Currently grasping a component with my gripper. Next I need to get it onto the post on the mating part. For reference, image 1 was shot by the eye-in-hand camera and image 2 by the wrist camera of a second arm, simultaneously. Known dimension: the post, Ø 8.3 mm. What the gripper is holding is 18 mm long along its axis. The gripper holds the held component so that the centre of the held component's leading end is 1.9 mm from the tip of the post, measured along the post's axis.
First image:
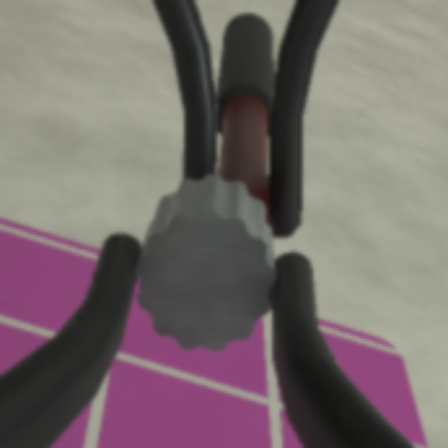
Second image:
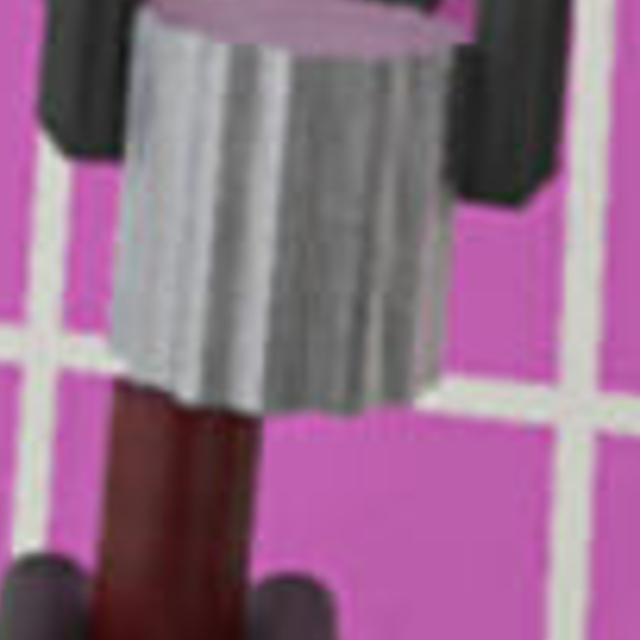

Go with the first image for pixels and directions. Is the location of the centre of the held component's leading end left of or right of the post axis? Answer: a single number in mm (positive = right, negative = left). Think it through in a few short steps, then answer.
Leading end at (210,237), post at (241,229)
Gap along the axis ≈ 1.9 mm
Pushed straight on, it lands at (210,232)
Its miss has a component of 30.0 px left
Scale that way ≈ 7.07 px/mm
Offset = 30.0 / 7.07 = 4.2 mm
=> -4.2
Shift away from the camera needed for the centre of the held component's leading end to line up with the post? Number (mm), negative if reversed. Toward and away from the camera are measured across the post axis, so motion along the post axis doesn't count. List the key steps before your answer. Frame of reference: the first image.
The first image: leading end at (210,237), post at (241,229)
The second image: leading end at (273,360), post at (188,390)
Let g be the gap along the axis, d the offset away from the first image's camera, and s the offset to the right in the first image
s ≈ -4.2 mm
In the first image it looks 1.3 mm out along the axis: 0.36 g + 0.93 d + 0.03 s = 1.3
In the second image it looks 2.0 mm out along the axis: 0.97 g + 0.23 d + 0.01 s = 2.0
Solving: g = 1.9 mm, d = 0.8 mm
=> -0.8
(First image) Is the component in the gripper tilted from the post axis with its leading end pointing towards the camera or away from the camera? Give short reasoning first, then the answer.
If it were straight, the component would be seen about 21° from end-on
It's seen about 16° from end-on
Its tail end leans 21 - 16 = 5° towards the camera, so its leading end points away from the camera
=> Away
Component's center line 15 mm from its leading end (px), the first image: (206,272)
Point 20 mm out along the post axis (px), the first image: (238,290)
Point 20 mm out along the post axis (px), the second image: (224,12)
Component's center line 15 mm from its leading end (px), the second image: (298,81)
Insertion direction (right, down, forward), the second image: [-0.09, 1.00, -0.02]
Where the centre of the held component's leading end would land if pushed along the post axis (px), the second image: (270,396)
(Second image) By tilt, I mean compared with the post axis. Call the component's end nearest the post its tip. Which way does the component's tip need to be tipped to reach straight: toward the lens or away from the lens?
Toward the lens, by 5°.
